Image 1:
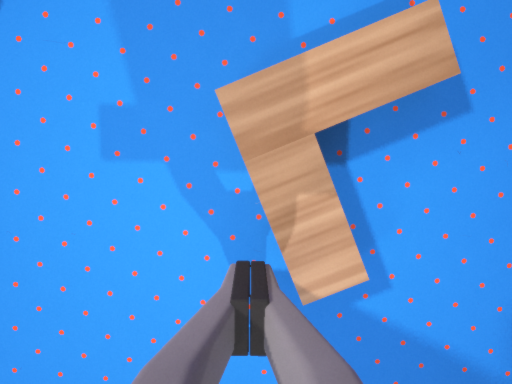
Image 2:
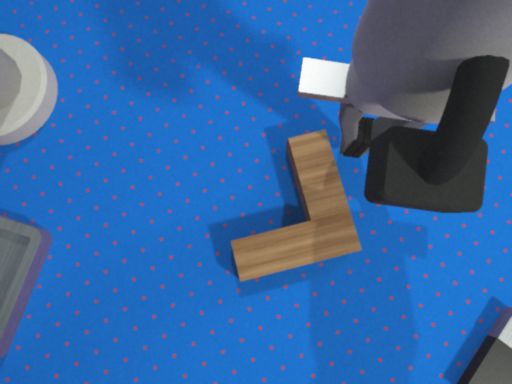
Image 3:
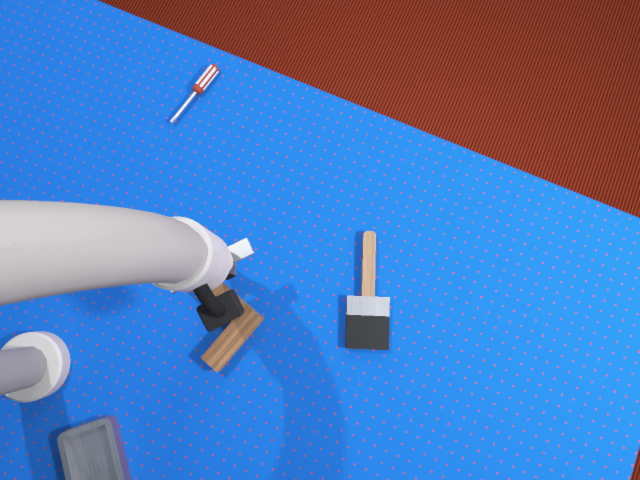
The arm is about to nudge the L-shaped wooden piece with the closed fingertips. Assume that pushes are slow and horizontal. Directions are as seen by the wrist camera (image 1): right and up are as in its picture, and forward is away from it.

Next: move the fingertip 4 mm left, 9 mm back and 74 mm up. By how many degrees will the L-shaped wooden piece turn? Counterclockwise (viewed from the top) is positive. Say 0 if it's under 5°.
-9
